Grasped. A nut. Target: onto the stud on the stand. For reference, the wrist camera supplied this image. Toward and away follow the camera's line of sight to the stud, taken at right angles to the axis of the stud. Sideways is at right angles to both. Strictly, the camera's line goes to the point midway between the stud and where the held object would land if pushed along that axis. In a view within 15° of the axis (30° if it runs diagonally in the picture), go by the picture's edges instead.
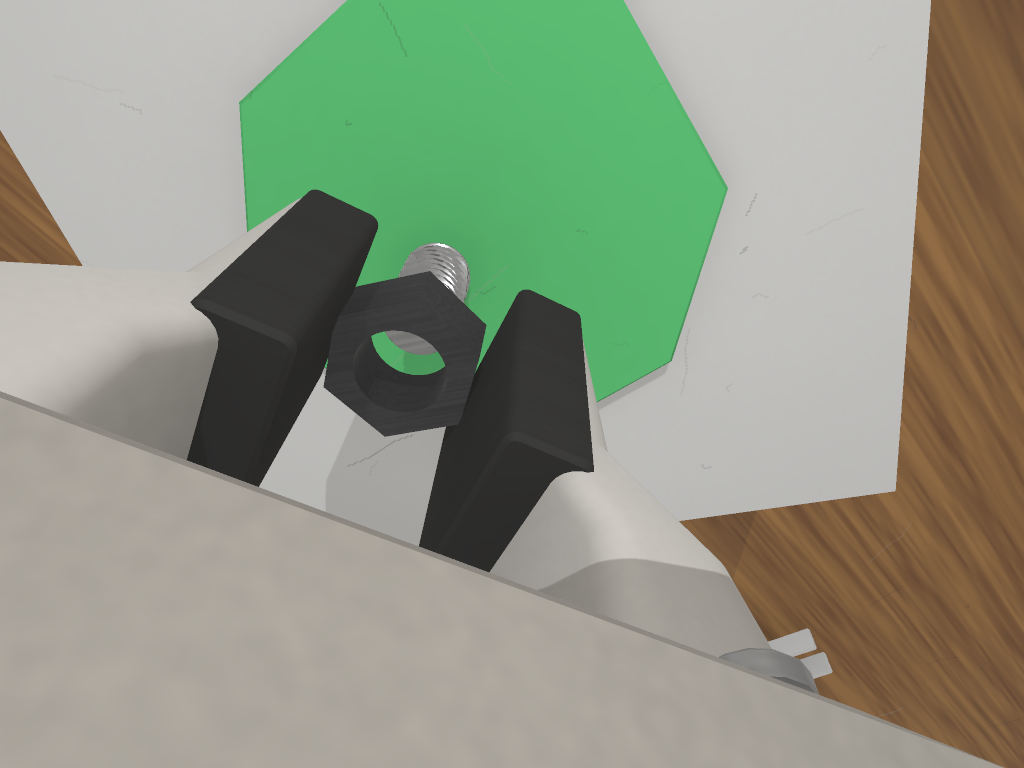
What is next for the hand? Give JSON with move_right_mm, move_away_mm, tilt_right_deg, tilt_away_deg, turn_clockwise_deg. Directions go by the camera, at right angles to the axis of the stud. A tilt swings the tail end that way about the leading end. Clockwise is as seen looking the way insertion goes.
{"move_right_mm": -0.2, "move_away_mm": 0.0, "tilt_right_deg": 0, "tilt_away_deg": 0, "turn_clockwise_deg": 0}
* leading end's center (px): (414, 338)
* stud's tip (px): (418, 322)
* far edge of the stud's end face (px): (406, 352)
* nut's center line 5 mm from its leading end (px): (406, 357)
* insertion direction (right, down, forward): [0.05, -0.53, 0.85]
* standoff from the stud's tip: 4.0 mm
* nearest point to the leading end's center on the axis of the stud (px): (412, 337)
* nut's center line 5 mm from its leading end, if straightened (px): (406, 357)
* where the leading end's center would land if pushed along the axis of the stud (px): (419, 323)
